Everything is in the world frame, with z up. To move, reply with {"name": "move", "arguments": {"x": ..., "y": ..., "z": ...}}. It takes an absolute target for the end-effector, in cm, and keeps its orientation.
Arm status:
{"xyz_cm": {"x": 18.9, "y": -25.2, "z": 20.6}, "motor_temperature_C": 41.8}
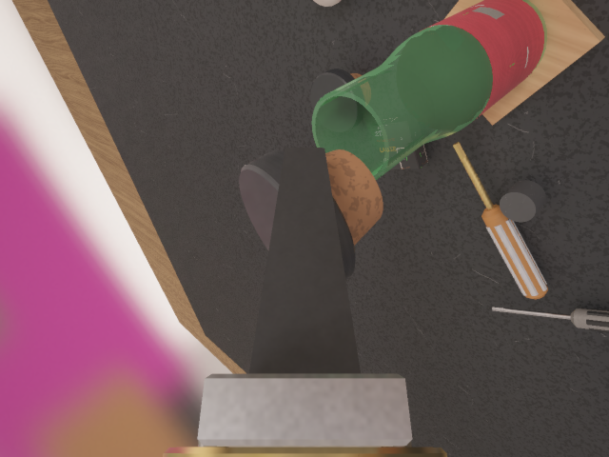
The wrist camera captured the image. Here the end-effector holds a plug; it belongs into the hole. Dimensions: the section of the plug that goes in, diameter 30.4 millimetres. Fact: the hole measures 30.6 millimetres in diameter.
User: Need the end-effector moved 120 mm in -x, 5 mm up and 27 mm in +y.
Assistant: {"name": "move", "arguments": {"x": 6.9, "y": -22.5, "z": 21.1}}
